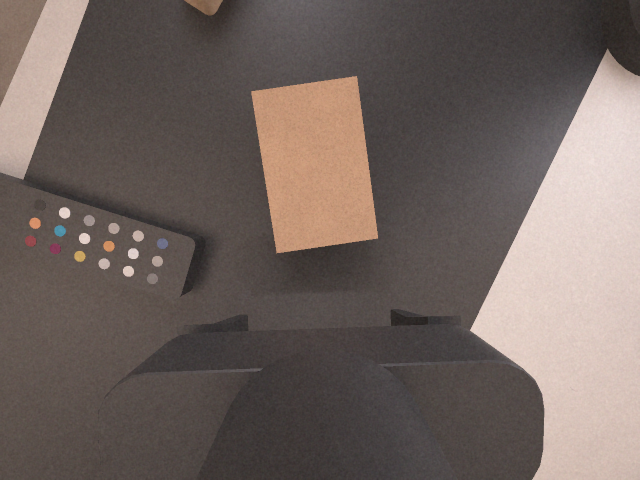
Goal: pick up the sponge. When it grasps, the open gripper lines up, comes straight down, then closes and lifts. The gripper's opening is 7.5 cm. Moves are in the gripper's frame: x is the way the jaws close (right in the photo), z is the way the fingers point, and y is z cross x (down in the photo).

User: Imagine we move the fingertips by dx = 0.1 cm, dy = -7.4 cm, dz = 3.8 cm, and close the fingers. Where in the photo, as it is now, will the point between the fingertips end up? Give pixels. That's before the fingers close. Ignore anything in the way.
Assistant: [316, 187]

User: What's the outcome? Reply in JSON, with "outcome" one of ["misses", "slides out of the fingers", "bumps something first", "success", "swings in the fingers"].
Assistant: {"outcome": "success"}

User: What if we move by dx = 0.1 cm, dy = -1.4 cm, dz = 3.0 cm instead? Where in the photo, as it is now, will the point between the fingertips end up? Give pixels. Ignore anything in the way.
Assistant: [319, 281]

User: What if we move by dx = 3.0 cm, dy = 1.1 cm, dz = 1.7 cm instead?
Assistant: [369, 327]

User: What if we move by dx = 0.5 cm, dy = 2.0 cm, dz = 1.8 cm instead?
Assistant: [328, 342]
